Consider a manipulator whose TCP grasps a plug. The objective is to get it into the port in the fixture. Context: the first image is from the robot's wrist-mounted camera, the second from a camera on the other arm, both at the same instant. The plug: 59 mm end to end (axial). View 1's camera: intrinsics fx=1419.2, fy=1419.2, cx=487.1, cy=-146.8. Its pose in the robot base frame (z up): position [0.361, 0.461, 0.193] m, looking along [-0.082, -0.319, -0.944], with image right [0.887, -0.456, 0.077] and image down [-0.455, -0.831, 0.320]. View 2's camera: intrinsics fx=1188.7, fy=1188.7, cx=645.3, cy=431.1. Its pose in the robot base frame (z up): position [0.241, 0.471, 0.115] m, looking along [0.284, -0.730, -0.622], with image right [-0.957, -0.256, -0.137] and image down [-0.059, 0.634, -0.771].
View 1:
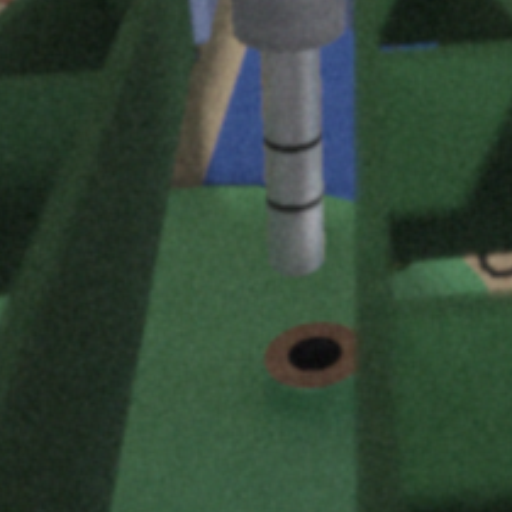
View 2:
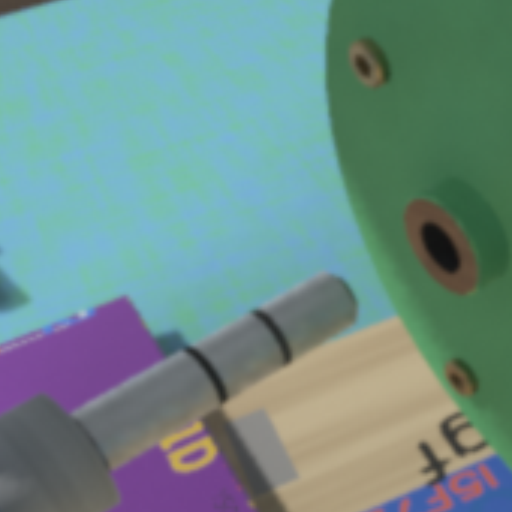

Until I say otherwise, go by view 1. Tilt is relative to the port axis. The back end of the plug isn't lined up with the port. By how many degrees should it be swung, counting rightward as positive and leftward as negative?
-1.8°
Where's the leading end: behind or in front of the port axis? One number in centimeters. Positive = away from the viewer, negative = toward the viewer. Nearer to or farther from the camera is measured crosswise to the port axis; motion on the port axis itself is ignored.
-0.2
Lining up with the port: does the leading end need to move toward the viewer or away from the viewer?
Away
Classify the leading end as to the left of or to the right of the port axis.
Left
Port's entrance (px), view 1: (315, 354)
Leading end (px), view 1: (296, 265)
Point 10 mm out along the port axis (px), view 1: (310, 282)
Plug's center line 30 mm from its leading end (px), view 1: (289, 27)
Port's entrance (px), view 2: (440, 247)
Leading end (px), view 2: (344, 294)
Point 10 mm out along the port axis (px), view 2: (371, 290)
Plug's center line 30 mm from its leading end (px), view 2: (79, 449)
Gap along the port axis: 1.4 cm
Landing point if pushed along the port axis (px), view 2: (443, 234)
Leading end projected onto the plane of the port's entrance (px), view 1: (303, 366)
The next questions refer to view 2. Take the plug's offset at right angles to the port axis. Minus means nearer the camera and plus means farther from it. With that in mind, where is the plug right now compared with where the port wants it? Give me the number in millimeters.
-2 mm
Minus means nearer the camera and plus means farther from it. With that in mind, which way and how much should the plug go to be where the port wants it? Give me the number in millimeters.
+2 mm
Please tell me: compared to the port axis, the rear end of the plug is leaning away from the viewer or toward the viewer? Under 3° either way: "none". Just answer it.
none
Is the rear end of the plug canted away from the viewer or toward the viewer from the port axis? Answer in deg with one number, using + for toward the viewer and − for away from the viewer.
-1.4
